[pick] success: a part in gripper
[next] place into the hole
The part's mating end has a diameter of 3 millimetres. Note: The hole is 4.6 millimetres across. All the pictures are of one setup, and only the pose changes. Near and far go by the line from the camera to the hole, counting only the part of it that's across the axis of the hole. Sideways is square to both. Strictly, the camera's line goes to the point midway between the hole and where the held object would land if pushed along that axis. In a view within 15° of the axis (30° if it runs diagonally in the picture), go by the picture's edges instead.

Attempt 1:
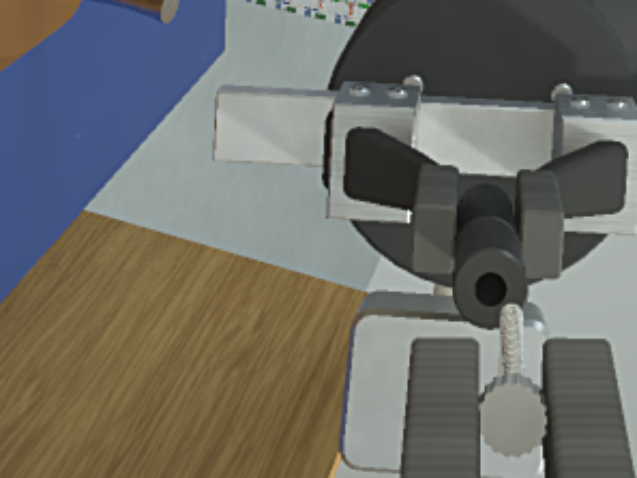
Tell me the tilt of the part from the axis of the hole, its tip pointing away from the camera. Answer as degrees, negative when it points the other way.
-3

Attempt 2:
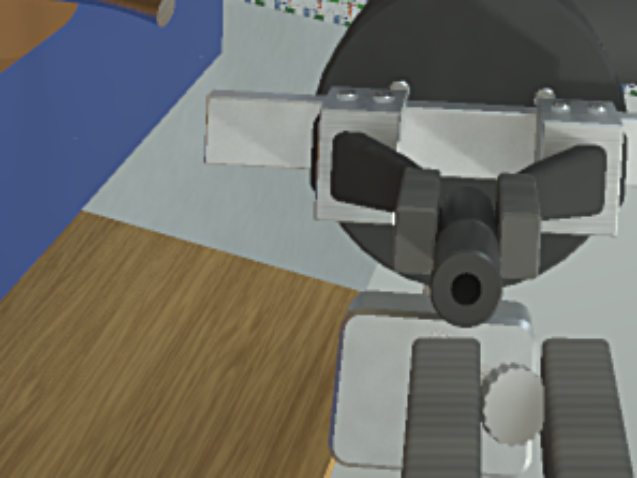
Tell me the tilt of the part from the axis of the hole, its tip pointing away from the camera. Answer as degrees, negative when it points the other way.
7

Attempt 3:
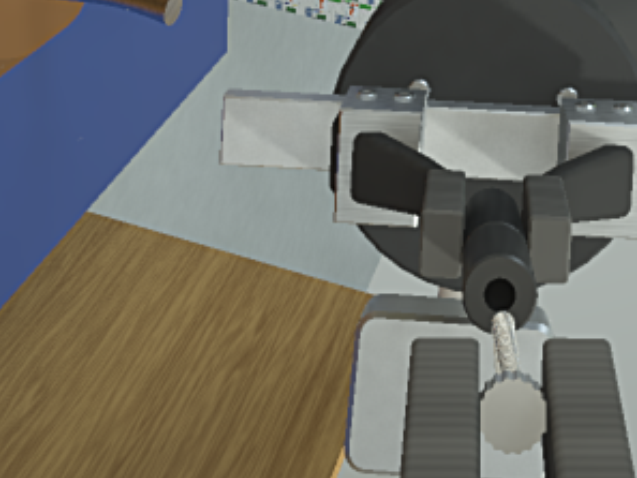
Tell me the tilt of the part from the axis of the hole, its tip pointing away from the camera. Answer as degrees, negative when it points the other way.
0

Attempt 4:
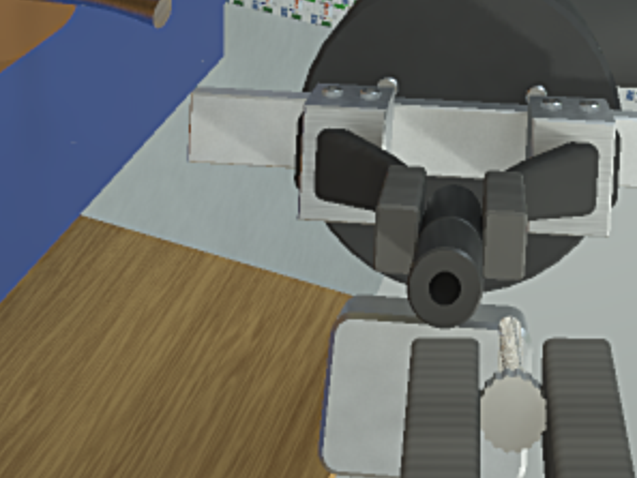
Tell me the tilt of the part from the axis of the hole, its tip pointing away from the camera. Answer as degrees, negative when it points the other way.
1

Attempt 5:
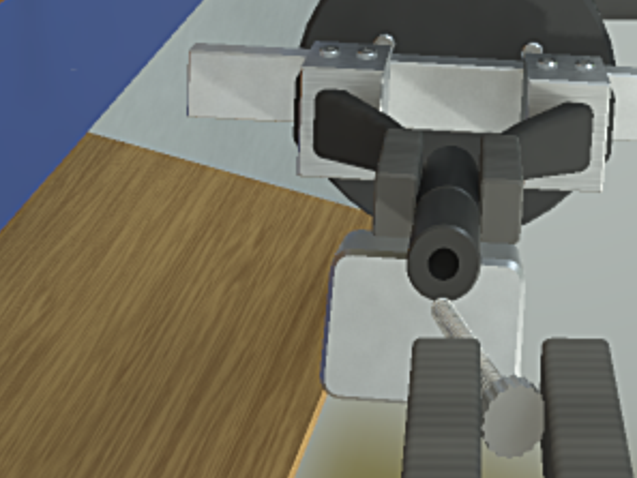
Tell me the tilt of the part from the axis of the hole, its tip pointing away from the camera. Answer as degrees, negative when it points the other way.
0

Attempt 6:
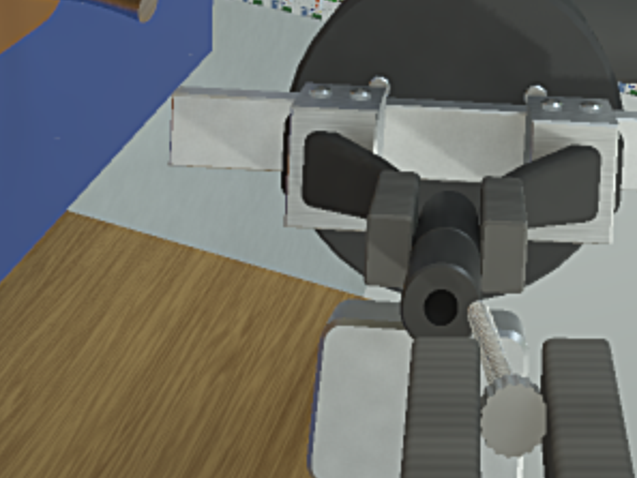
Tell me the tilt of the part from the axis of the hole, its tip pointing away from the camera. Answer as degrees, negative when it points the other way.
-4

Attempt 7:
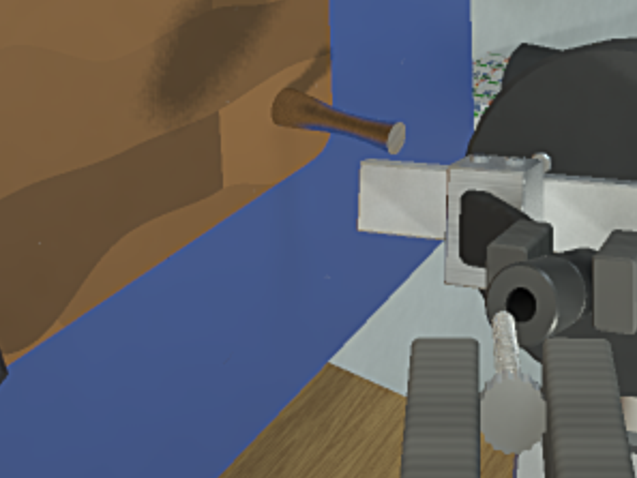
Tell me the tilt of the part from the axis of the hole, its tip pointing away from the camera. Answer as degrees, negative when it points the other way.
13

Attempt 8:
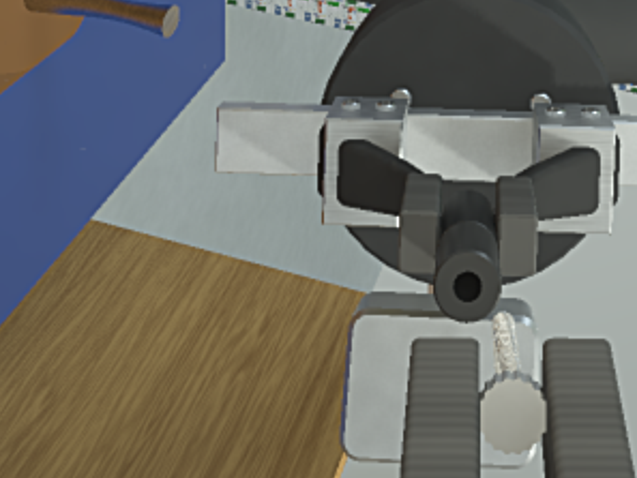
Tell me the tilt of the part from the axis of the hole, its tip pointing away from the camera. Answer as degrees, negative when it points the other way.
0
